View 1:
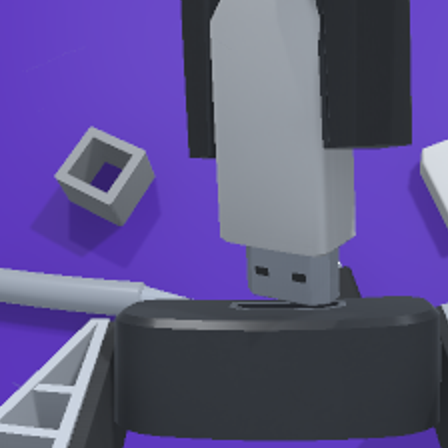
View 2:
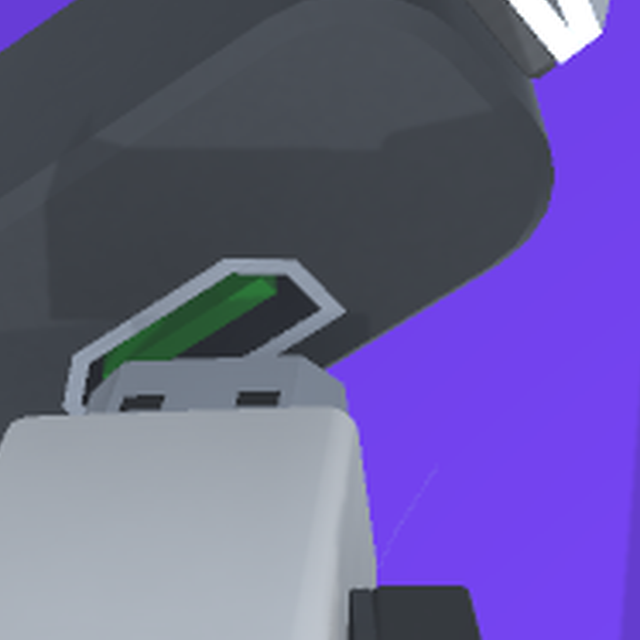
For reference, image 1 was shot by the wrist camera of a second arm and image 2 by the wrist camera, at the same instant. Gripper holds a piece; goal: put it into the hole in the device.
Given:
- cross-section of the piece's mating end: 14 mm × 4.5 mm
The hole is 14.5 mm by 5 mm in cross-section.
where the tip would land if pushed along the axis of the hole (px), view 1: (289, 303)
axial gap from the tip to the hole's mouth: 1.2 mm
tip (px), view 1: (289, 295)
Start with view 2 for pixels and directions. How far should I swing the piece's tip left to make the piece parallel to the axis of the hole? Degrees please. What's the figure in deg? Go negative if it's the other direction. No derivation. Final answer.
+9
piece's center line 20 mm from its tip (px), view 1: (284, 167)
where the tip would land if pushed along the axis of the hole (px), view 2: (218, 377)
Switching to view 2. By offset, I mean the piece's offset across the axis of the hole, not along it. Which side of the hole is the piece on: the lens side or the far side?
the far side
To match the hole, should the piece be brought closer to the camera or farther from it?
Closer
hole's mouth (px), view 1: (287, 306)
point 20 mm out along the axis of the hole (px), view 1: (286, 171)
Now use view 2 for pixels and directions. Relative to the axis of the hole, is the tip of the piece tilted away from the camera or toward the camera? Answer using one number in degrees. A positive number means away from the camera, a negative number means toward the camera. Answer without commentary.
+12
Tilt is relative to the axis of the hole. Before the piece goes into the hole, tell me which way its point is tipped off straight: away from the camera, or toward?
Away
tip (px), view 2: (218, 393)
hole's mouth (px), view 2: (188, 346)
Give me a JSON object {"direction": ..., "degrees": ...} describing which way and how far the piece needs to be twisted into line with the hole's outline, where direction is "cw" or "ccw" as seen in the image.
{"direction": "ccw", "degrees": 30}
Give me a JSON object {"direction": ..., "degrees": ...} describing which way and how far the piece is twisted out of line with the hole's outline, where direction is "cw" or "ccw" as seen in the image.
{"direction": "cw", "degrees": 30}
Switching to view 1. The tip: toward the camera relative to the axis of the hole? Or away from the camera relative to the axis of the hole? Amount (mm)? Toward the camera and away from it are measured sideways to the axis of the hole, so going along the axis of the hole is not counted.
2.7 mm away
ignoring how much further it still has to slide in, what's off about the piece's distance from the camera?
it's too far
